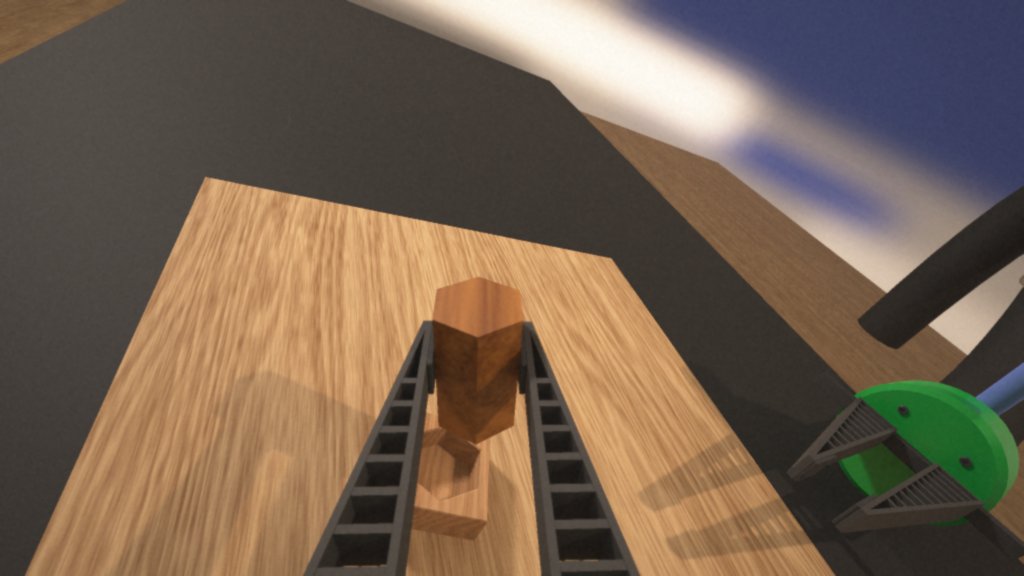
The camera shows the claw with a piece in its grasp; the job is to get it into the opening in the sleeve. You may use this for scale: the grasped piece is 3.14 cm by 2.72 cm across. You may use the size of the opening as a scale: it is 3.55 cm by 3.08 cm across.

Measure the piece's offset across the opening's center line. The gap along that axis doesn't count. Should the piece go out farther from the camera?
Yes
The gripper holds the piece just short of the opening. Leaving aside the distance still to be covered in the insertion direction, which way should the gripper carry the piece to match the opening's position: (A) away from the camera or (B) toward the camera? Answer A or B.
A
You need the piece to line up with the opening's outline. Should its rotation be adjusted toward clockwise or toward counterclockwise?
It should be adjusted toward clockwise.
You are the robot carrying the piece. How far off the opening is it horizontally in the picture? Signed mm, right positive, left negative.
+1 mm
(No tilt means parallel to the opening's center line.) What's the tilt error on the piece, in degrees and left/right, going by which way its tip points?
18.2° right
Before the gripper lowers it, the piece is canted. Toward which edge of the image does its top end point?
Left
